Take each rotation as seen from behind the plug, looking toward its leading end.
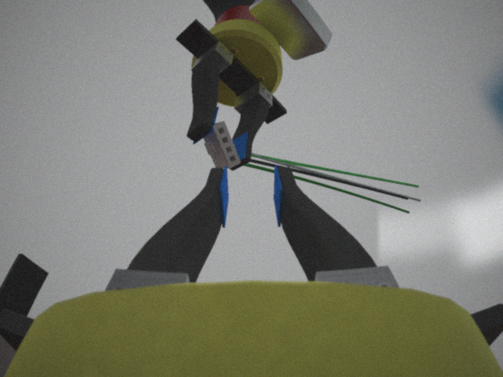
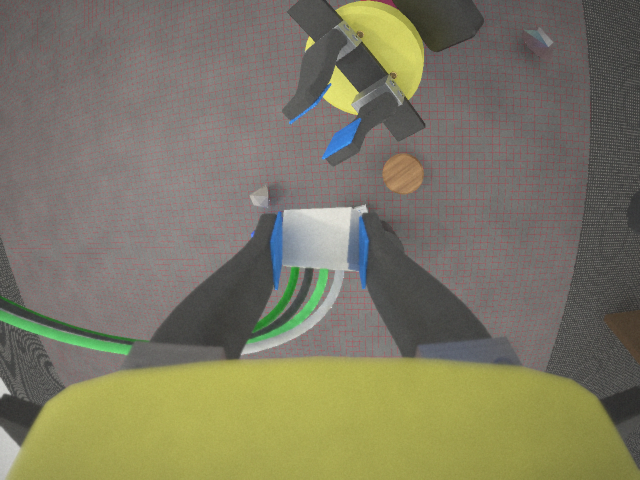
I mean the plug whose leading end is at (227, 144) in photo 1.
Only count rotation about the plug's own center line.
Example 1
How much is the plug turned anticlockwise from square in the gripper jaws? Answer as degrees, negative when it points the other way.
31.8
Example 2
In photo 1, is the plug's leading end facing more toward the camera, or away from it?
toward
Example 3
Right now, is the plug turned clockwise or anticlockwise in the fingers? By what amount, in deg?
anticlockwise, 31.8 degrees
